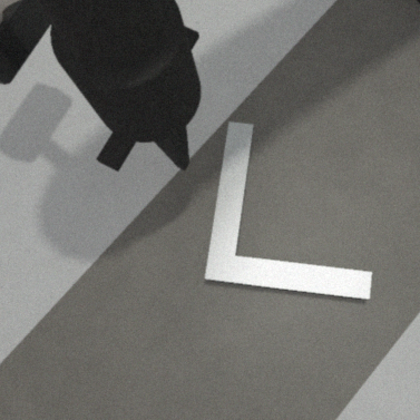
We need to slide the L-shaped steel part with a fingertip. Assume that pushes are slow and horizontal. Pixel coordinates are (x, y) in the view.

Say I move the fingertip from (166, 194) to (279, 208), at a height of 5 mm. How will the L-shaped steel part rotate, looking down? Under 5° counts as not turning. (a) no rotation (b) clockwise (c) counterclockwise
b
